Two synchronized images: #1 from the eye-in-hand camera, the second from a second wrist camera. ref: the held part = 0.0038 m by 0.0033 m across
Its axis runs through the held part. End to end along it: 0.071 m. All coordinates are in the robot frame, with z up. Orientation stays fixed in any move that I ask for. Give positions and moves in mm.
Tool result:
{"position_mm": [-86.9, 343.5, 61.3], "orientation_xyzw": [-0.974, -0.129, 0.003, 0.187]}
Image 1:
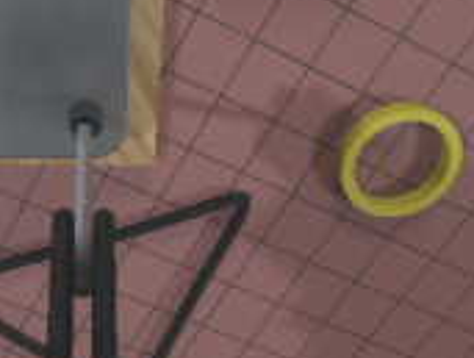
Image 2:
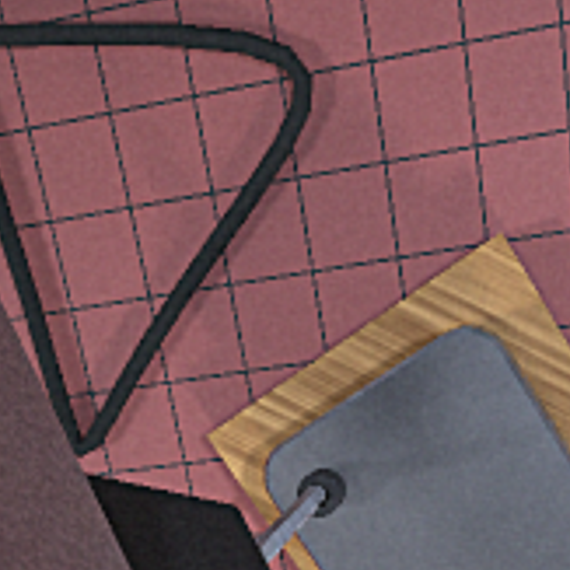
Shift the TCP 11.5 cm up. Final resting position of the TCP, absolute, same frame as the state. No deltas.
[-86.9, 343.5, 176.3]
